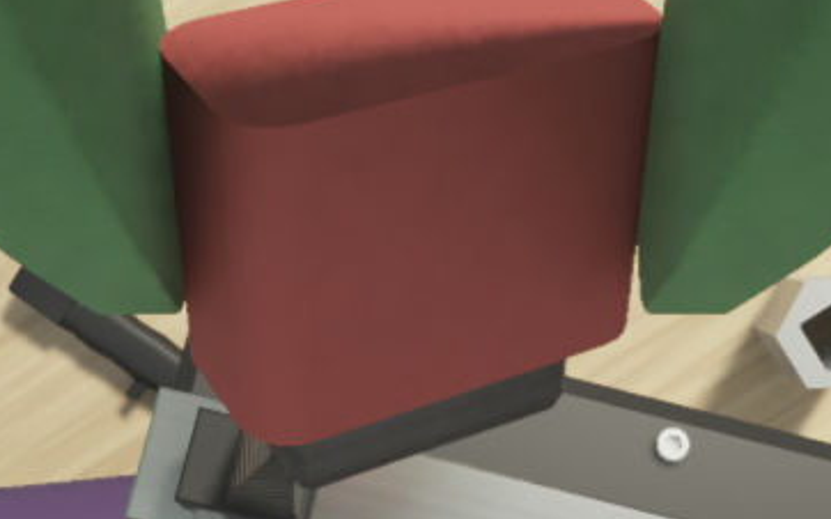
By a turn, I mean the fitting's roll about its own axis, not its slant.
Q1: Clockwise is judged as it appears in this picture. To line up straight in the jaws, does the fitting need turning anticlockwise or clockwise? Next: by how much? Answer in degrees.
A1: 28° clockwise
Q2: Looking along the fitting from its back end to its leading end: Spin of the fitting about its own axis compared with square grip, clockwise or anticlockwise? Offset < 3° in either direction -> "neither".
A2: Anticlockwise
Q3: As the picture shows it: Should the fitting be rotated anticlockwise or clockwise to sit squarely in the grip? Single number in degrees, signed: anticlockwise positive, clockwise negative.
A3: -28
